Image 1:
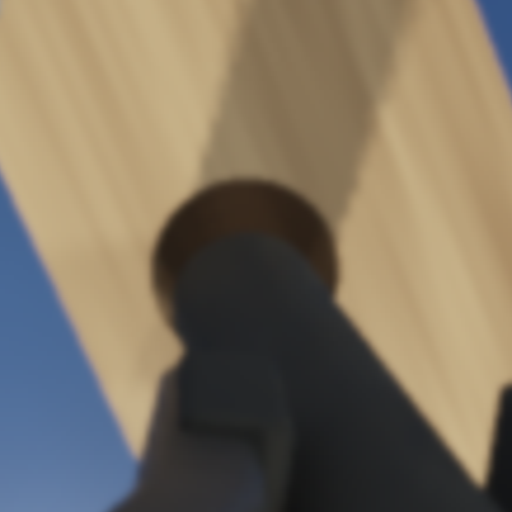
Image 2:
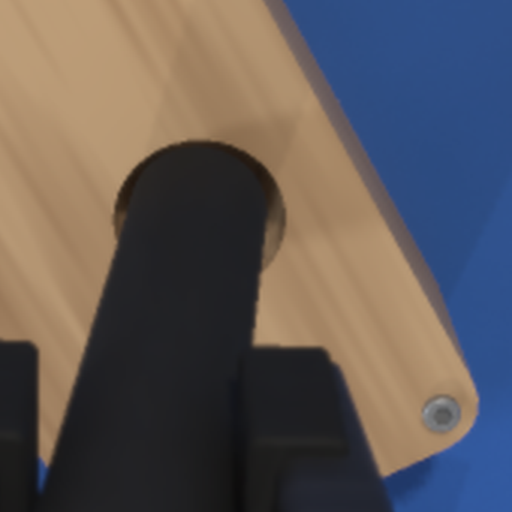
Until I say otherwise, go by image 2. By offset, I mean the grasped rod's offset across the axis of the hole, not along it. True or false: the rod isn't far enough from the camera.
True
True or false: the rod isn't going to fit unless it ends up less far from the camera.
False
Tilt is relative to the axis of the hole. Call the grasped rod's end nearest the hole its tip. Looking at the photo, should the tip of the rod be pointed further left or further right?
It should be pointed further left.
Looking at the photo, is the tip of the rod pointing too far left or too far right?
It's pointing too far right.
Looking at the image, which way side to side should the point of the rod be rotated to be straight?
Left
